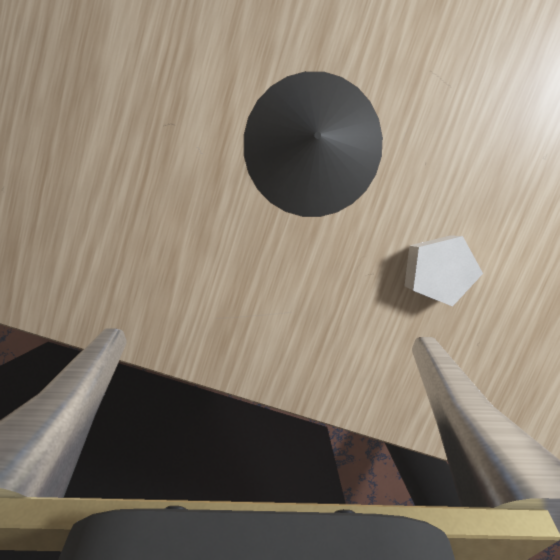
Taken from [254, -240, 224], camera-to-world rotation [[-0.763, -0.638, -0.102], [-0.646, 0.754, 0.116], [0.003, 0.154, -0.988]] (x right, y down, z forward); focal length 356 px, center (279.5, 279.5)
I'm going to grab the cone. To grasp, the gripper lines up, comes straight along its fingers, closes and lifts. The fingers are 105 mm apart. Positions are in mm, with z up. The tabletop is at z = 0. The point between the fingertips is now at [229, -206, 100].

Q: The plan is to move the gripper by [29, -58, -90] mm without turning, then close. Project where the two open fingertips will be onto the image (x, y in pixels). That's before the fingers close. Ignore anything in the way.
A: [209, 185] and [388, 190]

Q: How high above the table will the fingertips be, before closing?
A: 10 mm

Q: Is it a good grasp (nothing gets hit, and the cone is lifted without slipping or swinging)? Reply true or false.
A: false

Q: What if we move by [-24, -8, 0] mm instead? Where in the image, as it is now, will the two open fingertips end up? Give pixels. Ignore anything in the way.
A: [191, 362] and [475, 369]

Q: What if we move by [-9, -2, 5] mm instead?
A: [143, 353] and [441, 361]
